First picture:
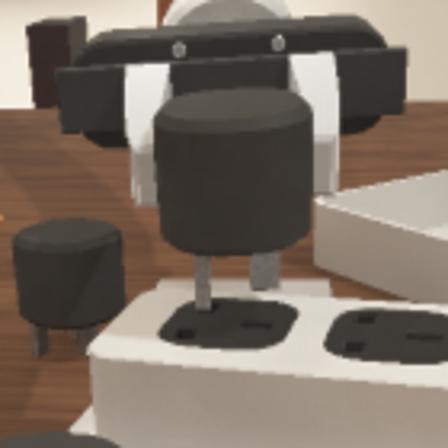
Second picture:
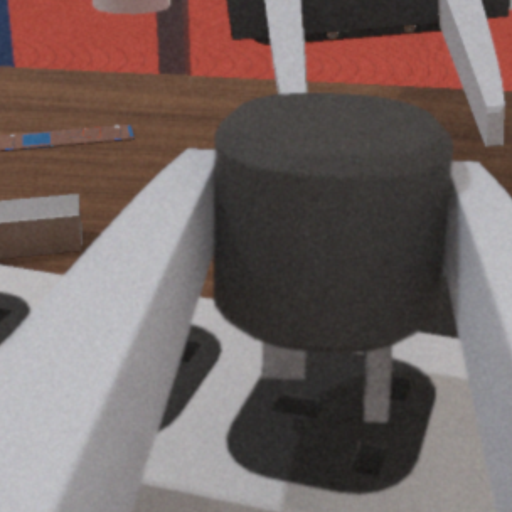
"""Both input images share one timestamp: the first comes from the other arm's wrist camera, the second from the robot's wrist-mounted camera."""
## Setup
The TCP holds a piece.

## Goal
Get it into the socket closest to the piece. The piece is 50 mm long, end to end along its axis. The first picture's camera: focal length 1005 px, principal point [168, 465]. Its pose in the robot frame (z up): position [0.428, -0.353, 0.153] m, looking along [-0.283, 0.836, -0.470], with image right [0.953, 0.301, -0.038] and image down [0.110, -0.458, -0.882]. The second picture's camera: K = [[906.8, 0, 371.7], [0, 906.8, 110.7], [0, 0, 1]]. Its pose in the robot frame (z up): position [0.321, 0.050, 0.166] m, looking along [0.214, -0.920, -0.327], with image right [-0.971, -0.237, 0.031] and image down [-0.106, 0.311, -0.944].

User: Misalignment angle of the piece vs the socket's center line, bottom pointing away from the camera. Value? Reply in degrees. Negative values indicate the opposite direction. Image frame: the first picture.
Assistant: 3

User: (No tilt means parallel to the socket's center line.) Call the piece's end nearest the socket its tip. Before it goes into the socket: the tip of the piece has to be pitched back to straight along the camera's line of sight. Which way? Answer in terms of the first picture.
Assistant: Toward the lens

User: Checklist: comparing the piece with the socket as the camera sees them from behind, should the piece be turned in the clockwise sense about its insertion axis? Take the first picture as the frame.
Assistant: Yes

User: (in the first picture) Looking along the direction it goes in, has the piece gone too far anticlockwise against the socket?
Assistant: Yes

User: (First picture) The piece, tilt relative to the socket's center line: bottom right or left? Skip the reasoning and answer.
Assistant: right

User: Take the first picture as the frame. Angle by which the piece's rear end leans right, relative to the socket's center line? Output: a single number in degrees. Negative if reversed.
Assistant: -2

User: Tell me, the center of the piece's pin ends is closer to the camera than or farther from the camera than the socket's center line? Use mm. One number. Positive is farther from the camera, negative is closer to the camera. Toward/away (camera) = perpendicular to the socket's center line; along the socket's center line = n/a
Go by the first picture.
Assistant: 1.5
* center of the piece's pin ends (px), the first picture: [238, 289]
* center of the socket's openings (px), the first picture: [229, 322]
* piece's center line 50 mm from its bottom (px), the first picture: [231, 104]
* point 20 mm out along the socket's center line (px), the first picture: [229, 253]
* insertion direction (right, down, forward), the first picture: [0.04, 0.88, 0.47]
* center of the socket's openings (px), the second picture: [335, 411]
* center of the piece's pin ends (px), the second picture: [323, 376]
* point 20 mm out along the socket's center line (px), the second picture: [337, 321]
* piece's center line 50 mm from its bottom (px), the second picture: [335, 122]
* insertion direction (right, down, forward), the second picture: [-0.03, 0.94, 0.33]
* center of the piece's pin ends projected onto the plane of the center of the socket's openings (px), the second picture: [322, 416]
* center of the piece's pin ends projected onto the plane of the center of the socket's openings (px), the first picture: [238, 320]

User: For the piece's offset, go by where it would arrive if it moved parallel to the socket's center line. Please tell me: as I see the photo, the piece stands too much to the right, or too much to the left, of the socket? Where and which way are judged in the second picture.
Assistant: Too much to the left

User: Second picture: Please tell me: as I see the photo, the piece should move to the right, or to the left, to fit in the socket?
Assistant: To the right

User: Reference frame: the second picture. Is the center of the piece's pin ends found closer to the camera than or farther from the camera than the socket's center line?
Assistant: closer

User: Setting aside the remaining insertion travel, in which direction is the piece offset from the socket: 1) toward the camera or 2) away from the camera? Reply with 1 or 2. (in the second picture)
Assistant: 1
